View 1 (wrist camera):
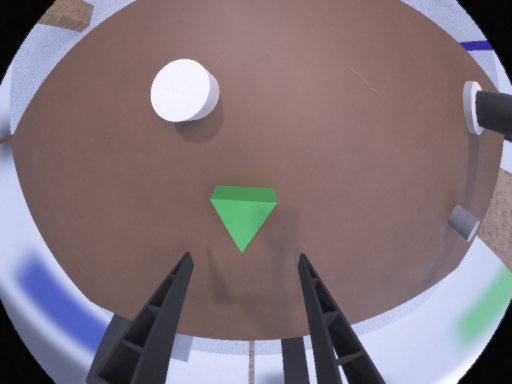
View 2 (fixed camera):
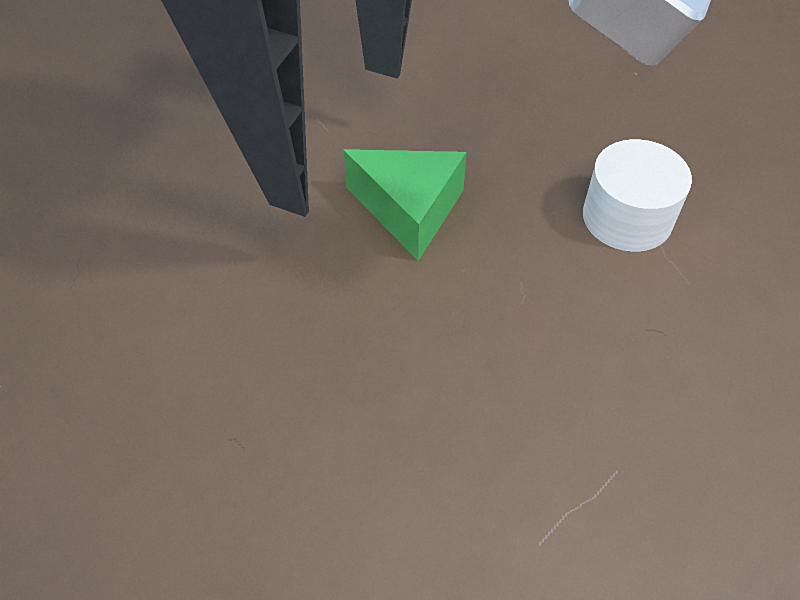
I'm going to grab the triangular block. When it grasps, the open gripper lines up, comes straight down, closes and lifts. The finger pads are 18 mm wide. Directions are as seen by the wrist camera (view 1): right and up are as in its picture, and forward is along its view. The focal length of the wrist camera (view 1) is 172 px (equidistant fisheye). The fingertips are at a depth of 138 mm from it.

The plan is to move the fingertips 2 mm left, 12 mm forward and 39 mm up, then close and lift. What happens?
It's held firmly, and lifts cleanly.
